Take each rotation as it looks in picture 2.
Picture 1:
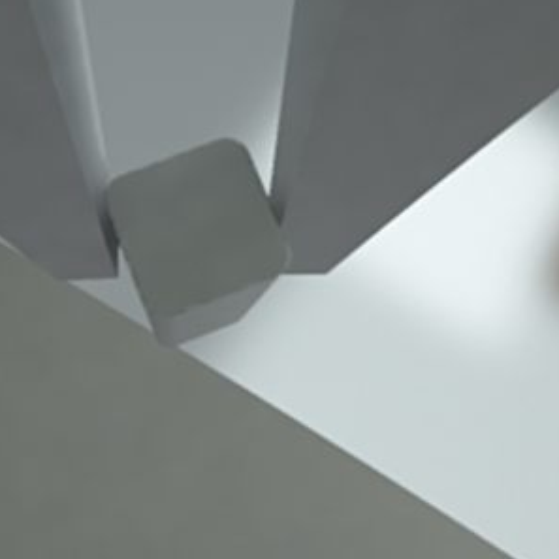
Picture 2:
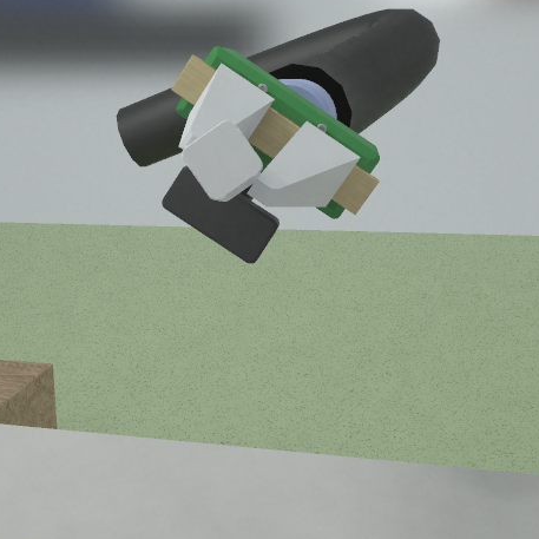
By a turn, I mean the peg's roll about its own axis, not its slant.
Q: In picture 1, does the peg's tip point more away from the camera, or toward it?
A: Away

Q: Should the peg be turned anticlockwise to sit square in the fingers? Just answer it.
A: Yes

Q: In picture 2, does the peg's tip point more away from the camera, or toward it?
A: Toward
